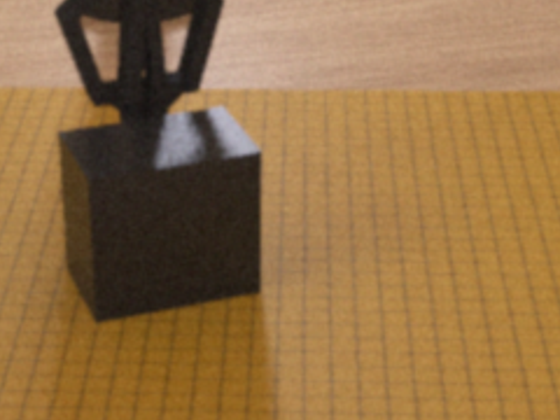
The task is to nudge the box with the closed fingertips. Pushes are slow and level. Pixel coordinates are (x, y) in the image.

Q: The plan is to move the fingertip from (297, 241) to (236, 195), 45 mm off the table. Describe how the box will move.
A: It slides, and turns counterclockwise by about 15° (seen from above).
